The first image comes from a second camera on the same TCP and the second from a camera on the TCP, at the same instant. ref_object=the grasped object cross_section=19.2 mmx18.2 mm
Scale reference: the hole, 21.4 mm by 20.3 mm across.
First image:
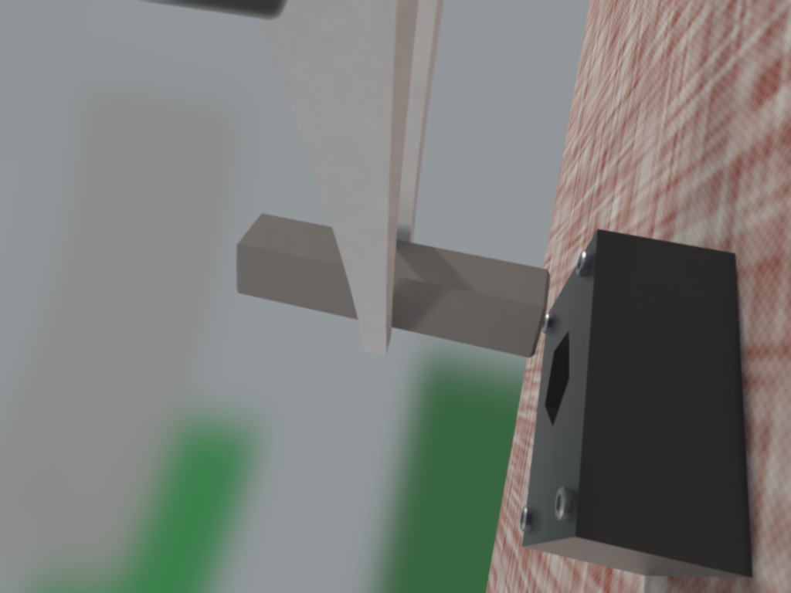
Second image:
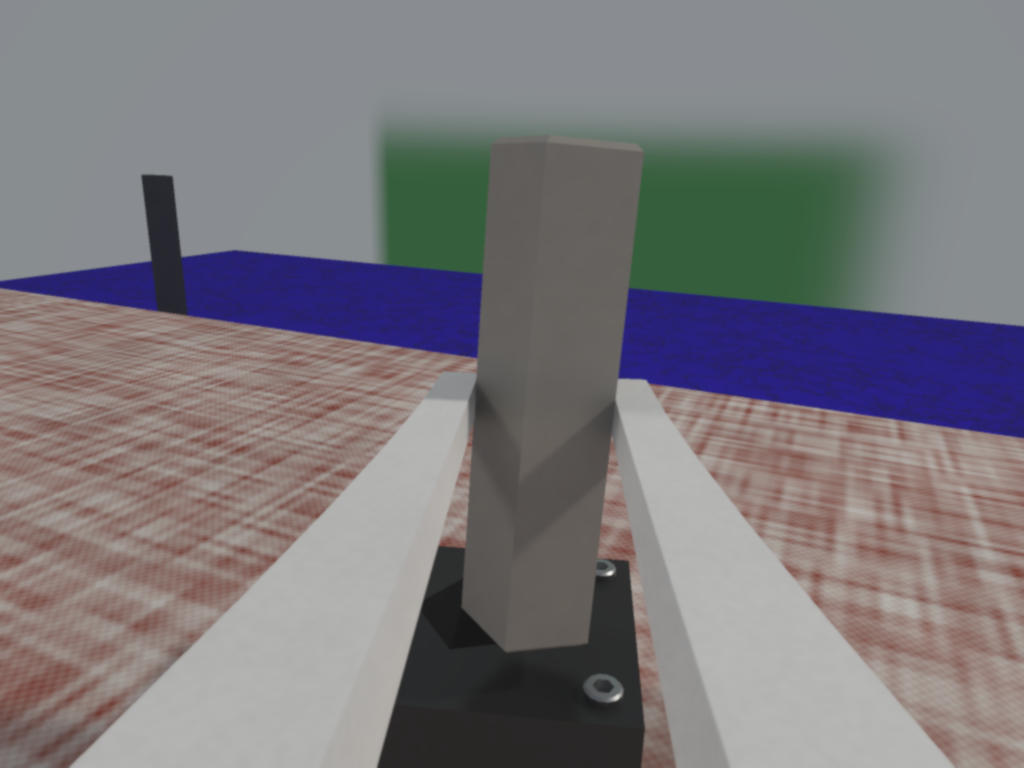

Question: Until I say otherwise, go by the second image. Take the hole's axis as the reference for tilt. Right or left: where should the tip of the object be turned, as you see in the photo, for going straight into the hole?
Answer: right
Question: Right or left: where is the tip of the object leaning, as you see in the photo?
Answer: left
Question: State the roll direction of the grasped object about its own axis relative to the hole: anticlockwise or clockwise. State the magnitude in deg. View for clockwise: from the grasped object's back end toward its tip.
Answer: 3° anticlockwise
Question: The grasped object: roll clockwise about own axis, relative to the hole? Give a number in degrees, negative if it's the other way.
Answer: -3
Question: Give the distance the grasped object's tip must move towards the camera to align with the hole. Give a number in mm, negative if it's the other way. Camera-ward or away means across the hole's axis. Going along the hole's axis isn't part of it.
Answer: -12.4
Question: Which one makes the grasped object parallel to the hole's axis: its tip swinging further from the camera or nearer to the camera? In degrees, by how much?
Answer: 3° further
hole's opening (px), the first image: (557, 378)
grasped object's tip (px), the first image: (540, 316)
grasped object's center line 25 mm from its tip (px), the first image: (426, 292)
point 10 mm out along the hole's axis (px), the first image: (512, 369)
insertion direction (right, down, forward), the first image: [0.98, 0.19, -0.10]
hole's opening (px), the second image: (482, 610)
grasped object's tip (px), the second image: (529, 618)
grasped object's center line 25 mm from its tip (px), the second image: (544, 458)
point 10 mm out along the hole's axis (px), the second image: (483, 556)
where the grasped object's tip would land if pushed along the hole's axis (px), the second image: (527, 660)
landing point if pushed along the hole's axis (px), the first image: (575, 323)
